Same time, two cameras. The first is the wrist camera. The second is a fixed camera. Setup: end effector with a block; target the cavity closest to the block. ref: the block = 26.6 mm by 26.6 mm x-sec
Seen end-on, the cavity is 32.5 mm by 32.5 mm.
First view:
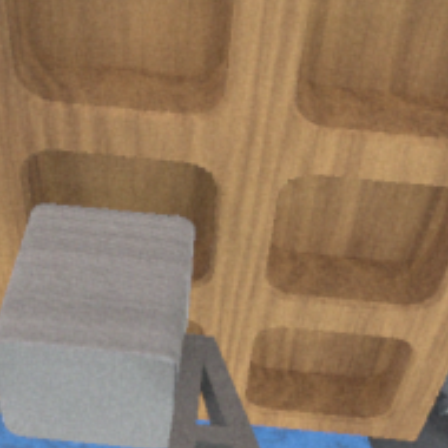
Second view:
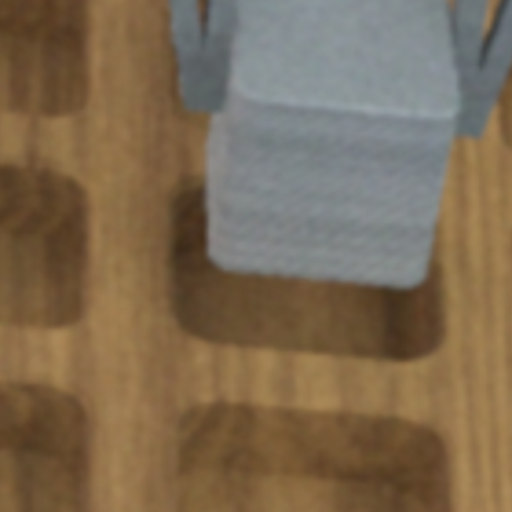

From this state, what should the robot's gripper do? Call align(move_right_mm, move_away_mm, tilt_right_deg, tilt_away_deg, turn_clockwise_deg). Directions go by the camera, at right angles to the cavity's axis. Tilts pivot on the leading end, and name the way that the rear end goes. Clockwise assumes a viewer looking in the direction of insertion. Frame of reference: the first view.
align(0.0, 0.0, 0, 0, 0)

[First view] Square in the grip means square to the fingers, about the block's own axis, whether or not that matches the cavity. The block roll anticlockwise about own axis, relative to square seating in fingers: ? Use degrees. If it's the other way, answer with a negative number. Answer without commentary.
0.0
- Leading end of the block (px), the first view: (114, 260)
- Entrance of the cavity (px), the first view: (121, 225)
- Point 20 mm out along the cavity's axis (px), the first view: (102, 319)
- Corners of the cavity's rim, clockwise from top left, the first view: (22, 150), (218, 169), (207, 290), (38, 273)
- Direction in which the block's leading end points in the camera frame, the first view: [0.07, -0.67, 0.74]
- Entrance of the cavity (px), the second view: (305, 265)
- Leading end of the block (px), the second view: (314, 214)
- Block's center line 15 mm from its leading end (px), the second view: (331, 116)
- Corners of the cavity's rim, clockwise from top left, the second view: (173, 174), (428, 198), (441, 360), (176, 335)
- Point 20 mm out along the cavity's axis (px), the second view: (328, 136)
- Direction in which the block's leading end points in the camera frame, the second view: [-0.14, 0.77, 0.62]
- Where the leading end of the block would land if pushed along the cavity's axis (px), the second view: (305, 265)
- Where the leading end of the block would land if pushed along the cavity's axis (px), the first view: (121, 225)
